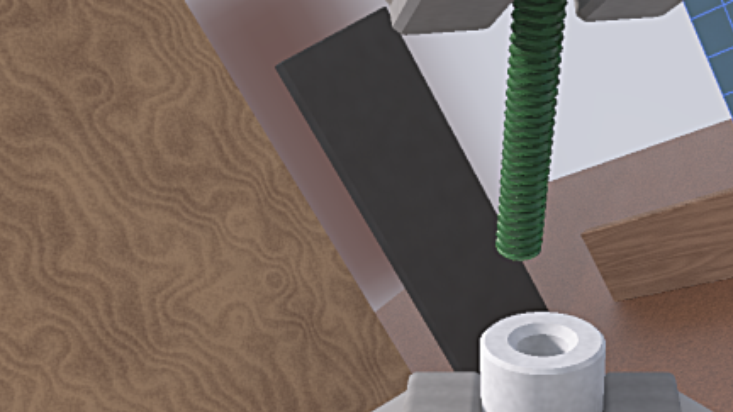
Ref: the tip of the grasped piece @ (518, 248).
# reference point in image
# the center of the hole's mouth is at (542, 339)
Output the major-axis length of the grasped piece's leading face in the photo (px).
45 px
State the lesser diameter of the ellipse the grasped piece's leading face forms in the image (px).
27 px
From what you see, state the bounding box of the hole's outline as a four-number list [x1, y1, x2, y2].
[516, 326, 569, 352]
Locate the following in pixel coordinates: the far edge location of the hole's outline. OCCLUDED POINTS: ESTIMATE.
(542, 326)
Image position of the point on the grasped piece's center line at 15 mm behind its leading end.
(533, 80)
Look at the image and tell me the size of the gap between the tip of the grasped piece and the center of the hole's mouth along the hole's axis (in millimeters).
10.5 mm
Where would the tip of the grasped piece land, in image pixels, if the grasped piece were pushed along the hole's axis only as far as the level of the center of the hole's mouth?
(519, 356)
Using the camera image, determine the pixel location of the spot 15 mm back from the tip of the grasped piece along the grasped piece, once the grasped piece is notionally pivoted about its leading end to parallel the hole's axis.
(517, 65)
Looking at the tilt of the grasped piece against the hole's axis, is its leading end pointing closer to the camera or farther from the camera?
farther
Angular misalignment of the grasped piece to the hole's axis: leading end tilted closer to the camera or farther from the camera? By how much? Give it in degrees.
farther, 12°
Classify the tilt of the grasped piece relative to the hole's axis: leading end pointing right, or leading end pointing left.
left
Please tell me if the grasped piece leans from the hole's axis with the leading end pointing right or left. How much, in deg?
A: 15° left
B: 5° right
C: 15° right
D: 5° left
D
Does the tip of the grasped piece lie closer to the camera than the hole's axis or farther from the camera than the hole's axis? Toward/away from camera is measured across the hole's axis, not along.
closer
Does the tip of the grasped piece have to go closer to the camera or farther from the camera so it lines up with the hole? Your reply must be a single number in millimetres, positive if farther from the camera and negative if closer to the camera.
3.2
